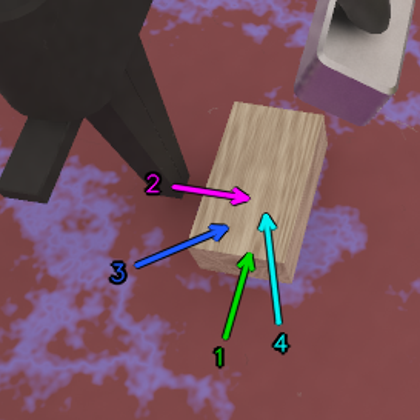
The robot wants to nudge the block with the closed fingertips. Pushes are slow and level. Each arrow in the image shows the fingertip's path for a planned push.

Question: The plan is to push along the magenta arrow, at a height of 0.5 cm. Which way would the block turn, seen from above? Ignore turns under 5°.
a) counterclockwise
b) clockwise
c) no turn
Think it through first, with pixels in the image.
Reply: The push goes from (174, 186) to (246, 198).
In the image, it goes mostly right.
The center of mass is at (262, 191). Projected to the push's height, it's at (265, 199).
The push's line passes through the center of mass.
Pushing right, through the center of mass, slides it with almost no turn.
Answer: c
